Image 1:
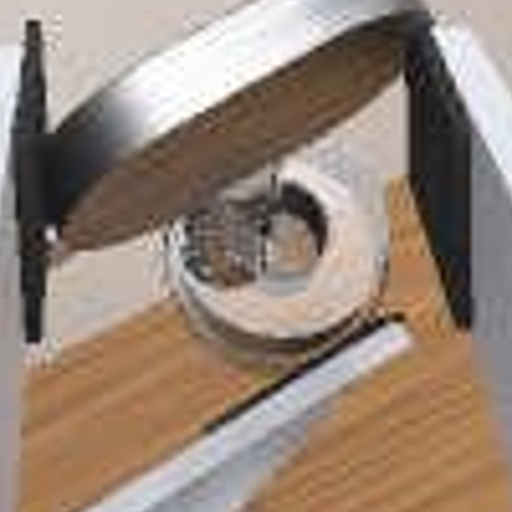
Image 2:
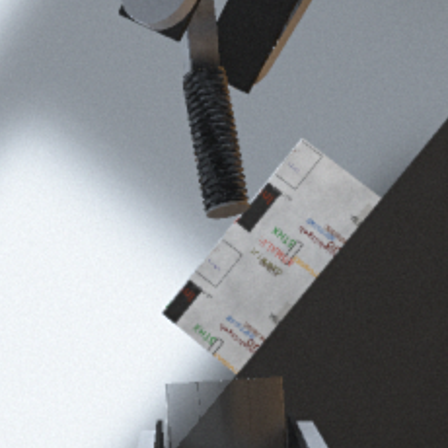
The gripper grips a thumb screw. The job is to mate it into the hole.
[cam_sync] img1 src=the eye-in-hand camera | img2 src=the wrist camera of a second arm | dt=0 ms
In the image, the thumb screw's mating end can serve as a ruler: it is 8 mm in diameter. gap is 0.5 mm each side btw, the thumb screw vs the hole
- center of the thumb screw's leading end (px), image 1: (224, 244)
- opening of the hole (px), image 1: (280, 227)
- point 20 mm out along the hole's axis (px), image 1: (287, 190)
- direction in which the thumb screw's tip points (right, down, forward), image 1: [0.08, 0.45, 0.89]
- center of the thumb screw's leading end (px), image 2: (227, 211)
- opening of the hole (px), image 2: (222, 380)
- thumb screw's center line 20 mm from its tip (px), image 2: (208, 100)
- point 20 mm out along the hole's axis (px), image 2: (215, 268)
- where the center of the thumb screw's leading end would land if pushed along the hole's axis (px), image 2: (238, 379)
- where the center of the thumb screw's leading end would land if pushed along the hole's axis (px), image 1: (223, 289)
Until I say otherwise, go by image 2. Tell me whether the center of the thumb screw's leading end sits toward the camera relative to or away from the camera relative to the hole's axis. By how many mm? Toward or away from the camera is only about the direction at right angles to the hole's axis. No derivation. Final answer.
toward, 7.7 mm
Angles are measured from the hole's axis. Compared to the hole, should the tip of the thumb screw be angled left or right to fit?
Left.
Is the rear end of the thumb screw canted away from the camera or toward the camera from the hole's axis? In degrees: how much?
away, 4 degrees
